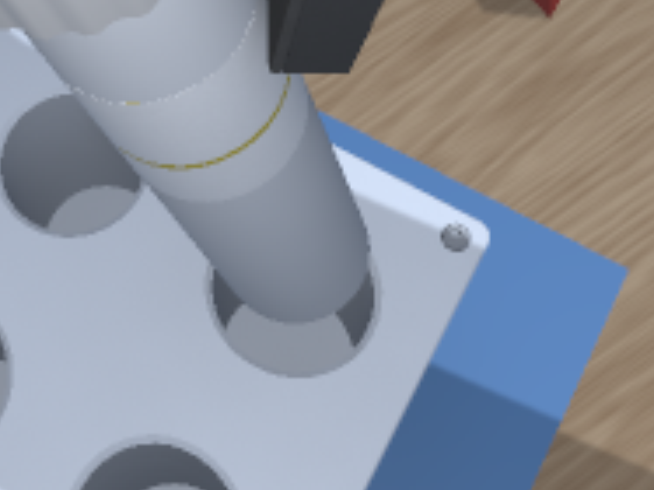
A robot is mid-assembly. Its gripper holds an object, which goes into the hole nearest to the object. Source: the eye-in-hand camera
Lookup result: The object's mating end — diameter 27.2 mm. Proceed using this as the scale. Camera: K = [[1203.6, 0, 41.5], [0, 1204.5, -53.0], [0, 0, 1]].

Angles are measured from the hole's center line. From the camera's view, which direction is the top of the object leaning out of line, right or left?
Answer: Left

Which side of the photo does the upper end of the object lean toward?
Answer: The left.

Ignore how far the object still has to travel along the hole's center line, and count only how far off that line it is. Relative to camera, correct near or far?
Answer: Near
